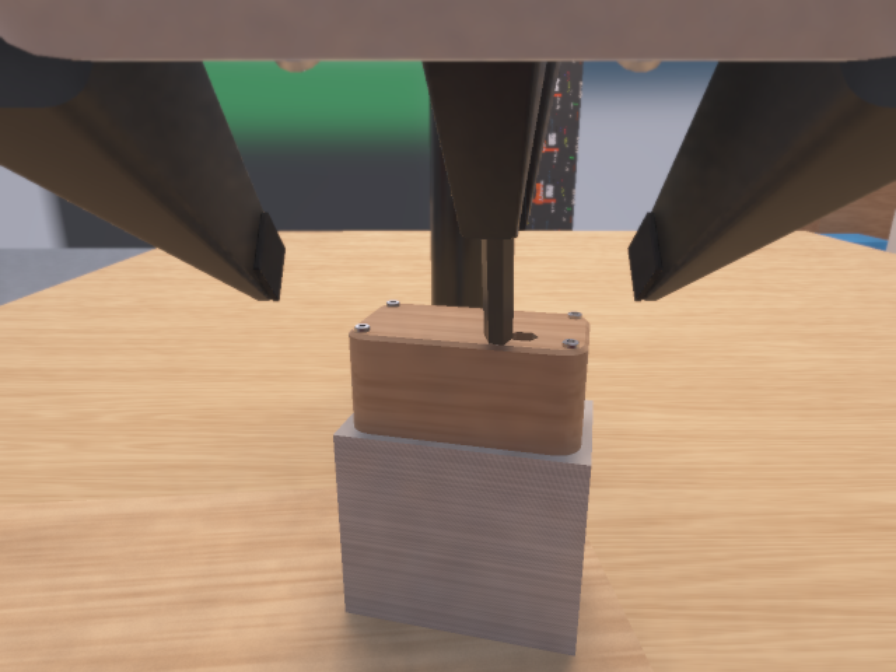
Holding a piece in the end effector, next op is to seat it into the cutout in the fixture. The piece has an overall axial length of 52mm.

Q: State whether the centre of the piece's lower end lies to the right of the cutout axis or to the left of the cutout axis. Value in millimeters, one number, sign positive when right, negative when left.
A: -7.7

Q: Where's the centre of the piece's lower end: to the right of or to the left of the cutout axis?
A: Left

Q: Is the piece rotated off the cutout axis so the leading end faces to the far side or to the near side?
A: Far side

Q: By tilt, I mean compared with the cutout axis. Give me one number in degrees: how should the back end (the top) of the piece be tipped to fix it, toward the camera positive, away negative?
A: -21.7°

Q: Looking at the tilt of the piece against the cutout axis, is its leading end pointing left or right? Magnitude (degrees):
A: 1.1° right

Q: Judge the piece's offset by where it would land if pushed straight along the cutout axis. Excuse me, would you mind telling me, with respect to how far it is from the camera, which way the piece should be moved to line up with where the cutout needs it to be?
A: Farther from the camera

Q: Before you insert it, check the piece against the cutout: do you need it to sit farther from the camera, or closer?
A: Farther
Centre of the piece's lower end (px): (498, 336)
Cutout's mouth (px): (523, 336)
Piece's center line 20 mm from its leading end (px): (498, 282)
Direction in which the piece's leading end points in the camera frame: [0.06, 0.77, 0.64]
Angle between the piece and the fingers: 22.0°
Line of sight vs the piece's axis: 50.1°
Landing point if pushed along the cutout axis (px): (498, 344)
